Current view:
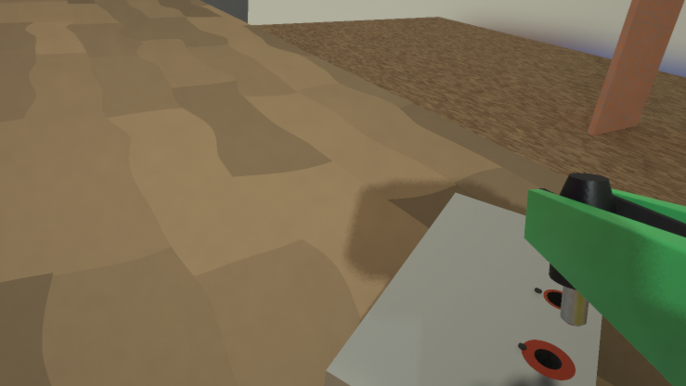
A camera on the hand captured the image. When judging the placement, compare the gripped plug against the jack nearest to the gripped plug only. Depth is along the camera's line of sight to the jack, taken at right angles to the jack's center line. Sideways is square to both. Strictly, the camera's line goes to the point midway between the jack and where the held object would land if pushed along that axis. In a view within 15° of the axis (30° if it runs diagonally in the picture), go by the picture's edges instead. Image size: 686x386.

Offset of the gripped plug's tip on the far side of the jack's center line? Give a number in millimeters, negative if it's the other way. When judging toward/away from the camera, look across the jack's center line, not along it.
4
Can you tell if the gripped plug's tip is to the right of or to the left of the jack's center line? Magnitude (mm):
right, 2 mm
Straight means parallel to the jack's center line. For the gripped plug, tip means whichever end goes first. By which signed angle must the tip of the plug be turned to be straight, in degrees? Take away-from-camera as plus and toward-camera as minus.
+9°
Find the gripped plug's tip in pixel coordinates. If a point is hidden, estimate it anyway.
[572, 321]
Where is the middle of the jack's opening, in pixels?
[547, 359]
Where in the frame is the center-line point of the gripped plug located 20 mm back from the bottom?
[581, 244]
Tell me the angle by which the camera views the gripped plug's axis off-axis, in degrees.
63°
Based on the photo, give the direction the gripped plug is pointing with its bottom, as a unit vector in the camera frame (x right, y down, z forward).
[0.00, 0.99, 0.16]
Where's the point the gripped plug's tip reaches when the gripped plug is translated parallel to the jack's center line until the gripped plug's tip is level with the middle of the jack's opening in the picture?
[560, 353]
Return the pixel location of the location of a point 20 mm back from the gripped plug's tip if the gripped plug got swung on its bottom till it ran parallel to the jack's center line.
[598, 255]
